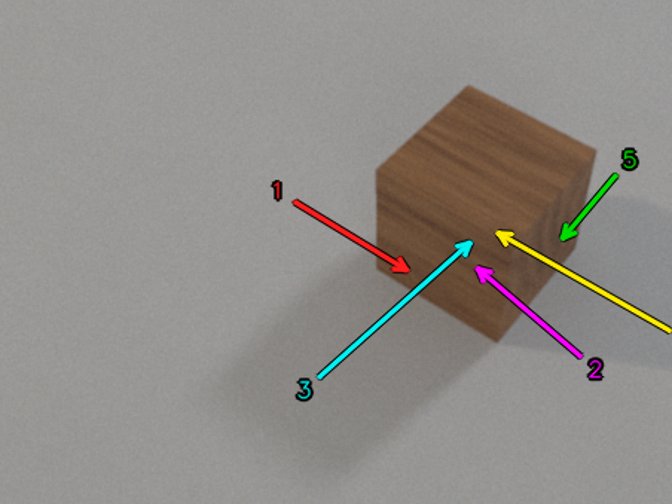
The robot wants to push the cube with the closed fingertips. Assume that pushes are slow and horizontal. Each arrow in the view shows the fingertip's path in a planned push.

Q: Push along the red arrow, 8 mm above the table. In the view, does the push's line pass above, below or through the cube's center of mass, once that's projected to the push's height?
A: Below it

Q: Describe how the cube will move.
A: It slides, and turns counterclockwise by about 30° (seen from above).
